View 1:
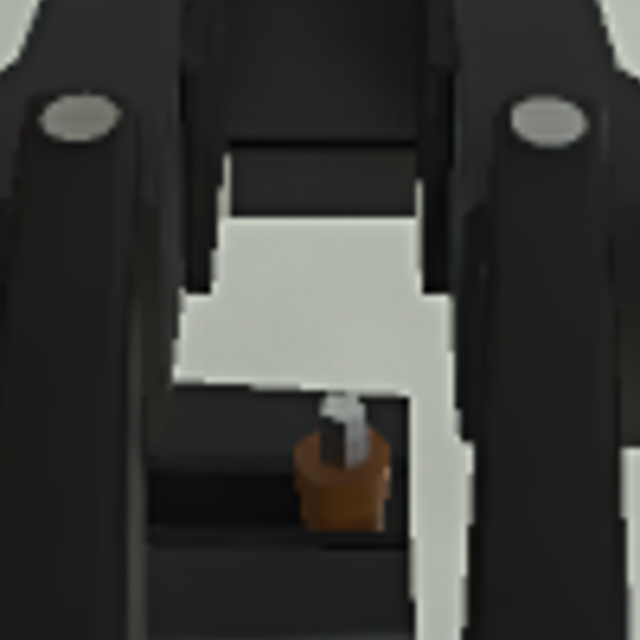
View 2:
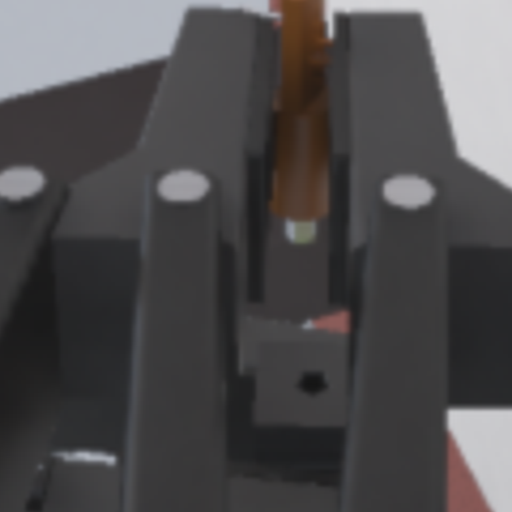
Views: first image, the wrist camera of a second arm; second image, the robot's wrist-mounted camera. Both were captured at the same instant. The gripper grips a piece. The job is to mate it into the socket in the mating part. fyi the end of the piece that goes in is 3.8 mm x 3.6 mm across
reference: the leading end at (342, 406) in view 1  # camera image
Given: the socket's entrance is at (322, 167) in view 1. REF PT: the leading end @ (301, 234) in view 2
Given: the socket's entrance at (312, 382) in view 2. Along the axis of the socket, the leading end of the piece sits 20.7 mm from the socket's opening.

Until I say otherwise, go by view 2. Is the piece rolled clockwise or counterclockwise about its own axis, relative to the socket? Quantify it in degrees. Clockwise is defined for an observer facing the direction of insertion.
Unclear from this view: somewhere between 45° clockwise and 11° clockwise. A closer look or another angle would help.

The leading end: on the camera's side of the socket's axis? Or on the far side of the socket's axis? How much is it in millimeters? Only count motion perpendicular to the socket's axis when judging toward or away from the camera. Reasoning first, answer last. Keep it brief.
View 2: leading end at (301, 234), socket at (312, 382)
View 1: leading end at (342, 406), socket at (322, 167)
Let g be the gap along the axis, d the offset away from view 2's camera, and s the offset to the right in view 2
s ≈ -1.6 mm
In view 2 it looks 16.5 mm out along the axis: 0.74 g + 0.68 d = 16.5
In view 1 it looks 1.7 mm across the axis (right is positive): 1.0 d + 0.03 s = 1.7
Solving: g = 20.7 mm, d = 1.7 mm
Answer: far side, 1.7 mm
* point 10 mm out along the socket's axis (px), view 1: (321, 277)
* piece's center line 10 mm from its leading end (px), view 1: (343, 511)
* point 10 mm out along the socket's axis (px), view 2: (313, 317)
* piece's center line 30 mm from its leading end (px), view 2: (303, 12)
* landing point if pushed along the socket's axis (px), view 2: (300, 371)
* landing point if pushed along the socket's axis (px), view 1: (344, 178)
